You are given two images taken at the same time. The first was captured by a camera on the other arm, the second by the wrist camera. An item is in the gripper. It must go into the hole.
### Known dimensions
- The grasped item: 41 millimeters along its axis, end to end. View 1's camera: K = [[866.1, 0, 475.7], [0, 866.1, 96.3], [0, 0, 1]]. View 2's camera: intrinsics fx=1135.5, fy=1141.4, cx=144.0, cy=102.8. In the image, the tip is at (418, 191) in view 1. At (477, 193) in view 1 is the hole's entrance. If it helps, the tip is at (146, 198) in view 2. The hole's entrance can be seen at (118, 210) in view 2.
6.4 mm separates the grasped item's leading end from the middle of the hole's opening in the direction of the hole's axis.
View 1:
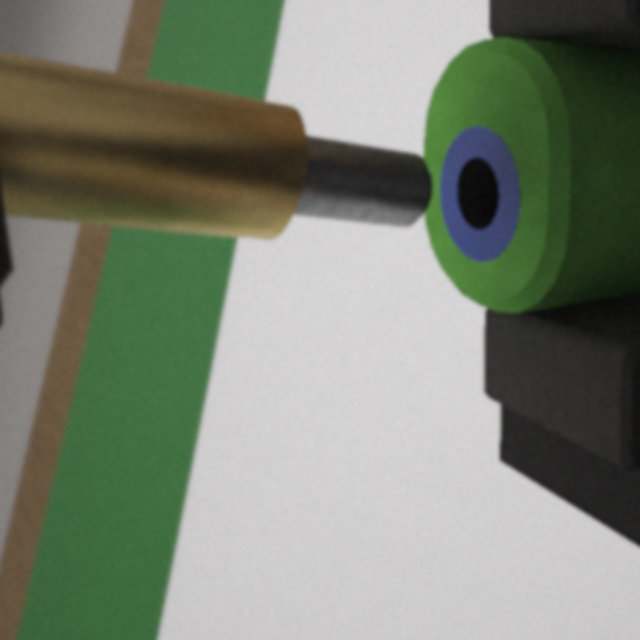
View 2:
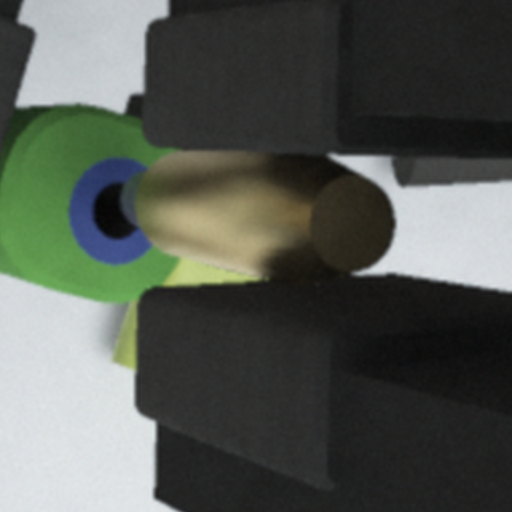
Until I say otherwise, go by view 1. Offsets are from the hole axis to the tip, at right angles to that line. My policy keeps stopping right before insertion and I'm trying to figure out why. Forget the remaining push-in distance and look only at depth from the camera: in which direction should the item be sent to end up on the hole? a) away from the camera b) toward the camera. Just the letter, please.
a
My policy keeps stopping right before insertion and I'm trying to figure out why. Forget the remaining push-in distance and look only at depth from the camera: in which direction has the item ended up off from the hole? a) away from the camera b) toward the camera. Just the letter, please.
b
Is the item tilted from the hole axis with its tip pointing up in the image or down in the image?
down
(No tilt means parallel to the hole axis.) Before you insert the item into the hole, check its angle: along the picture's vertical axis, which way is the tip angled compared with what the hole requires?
Down
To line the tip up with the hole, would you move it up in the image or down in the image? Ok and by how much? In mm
0.4 mm down
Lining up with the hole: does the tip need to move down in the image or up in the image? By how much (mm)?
0.4 mm down
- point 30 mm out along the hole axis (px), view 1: (64, 216)
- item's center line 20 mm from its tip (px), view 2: (225, 208)
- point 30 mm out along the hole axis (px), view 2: (289, 235)
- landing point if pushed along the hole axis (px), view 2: (116, 195)
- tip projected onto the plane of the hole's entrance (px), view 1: (488, 187)
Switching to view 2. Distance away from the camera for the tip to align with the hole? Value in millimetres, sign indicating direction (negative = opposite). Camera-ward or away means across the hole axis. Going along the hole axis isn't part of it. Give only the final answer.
0.3
